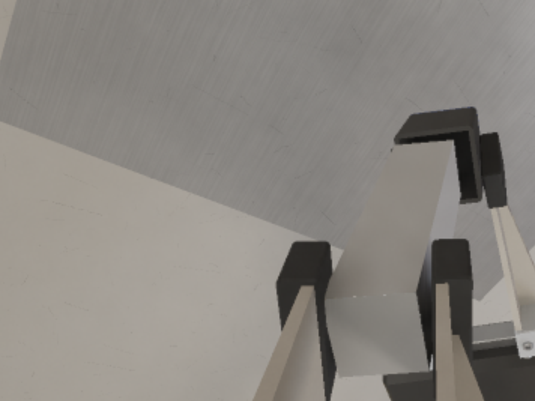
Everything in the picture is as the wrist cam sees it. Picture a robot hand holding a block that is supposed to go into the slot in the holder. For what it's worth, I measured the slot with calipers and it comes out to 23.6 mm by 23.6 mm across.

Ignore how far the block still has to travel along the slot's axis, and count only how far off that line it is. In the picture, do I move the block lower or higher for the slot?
Move it lower in the picture.
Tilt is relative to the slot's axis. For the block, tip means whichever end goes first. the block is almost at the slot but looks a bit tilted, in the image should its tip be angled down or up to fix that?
its tip should be angled down.
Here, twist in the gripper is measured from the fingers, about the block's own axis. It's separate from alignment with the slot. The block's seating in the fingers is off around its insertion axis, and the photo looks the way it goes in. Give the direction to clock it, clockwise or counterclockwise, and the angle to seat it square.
clockwise, 7°
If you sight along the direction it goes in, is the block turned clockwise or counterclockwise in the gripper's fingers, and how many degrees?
Counterclockwise, 7 degrees
